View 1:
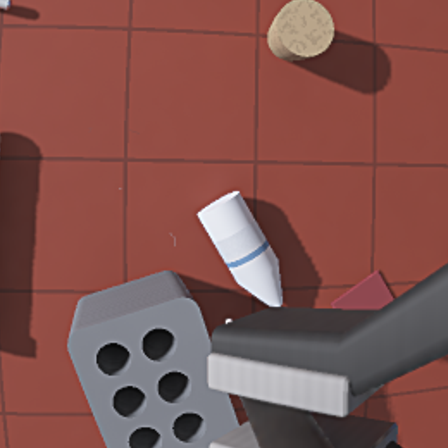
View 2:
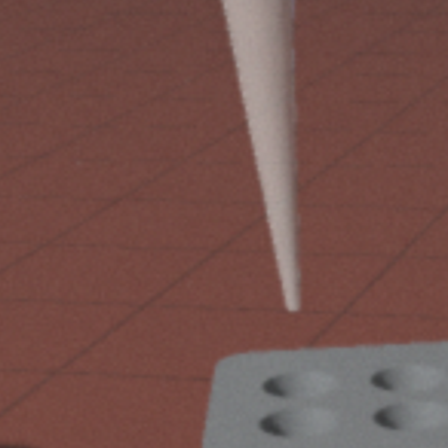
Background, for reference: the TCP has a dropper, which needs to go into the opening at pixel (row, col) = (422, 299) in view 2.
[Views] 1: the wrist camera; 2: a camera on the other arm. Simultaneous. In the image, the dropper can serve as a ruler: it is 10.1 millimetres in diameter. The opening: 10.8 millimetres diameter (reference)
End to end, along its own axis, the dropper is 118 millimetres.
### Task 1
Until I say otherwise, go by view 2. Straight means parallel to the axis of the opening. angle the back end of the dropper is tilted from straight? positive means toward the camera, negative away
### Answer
+4°
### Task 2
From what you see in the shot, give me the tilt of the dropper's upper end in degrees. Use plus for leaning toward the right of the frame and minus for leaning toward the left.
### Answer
-3°
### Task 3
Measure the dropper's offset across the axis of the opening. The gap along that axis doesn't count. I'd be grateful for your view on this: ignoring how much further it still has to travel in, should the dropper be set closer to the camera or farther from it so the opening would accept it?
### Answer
closer
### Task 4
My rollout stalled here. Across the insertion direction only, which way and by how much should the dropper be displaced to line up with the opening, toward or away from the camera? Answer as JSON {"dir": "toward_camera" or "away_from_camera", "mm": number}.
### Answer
{"dir": "toward_camera", "mm": 37.3}
